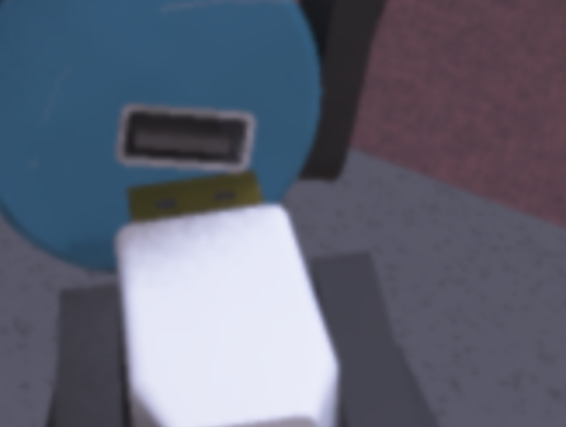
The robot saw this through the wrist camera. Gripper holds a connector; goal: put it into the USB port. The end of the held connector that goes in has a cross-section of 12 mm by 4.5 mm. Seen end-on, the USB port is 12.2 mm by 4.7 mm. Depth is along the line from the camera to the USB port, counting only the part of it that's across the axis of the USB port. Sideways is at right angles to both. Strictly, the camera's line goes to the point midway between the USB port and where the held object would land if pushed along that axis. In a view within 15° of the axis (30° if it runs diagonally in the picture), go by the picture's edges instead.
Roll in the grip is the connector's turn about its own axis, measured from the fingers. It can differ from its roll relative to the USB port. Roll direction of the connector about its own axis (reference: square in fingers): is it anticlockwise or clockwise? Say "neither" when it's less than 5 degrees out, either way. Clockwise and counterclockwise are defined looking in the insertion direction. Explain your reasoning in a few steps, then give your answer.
Across its tip, its midline runs from (129, 209) to (257, 191)
Square in the fingers, that would run from (129, 209) to (257, 191)
So it's rolled about 0°
So: neither

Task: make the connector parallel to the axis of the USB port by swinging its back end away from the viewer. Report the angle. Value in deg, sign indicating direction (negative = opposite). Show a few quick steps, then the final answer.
Tip at (193, 200)
30 mm back along its center line: (224, 348)
If it were straight, that would be at (270, 352)
The difference has a component of 24.9 px toward the viewer
At about 11.95 px/mm, that's 24.9 / 11.95 = 2.1 mm
Its back end leans asin(2.1 / 30) = 4° that way, so its tip points away from the viewer
So: 4

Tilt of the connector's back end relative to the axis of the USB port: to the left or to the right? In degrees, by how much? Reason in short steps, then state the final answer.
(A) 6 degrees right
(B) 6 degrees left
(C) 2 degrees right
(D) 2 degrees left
Tip at (193, 200)
30 mm back along its center line: (224, 348)
If it were straight, that would be at (270, 352)
The difference has a component of 38.9 px to the left
At about 13.14 px/mm, that's 38.9 / 13.14 = 3.0 mm
Its back end leans asin(3.0 / 30) = 6° that way, so its tip points to the right
So: B

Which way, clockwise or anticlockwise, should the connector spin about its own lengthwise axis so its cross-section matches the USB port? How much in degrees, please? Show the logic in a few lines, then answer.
Across its tip, its midline runs from (129, 209) to (257, 191)
Matched to the USB port, that would run from (129, 193) to (257, 207)
So it's rolled about 15° anticlockwise
So: Clockwise, 15 degrees
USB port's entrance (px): (185, 137)
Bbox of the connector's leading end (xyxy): [126, 168, 259, 232]
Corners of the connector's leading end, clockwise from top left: (126, 185), (254, 168), (259, 214), (131, 232)
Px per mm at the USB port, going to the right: 10.2
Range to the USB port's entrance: 18.9 cm
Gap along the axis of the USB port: 11.9 mm
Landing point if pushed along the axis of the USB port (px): (169, 153)
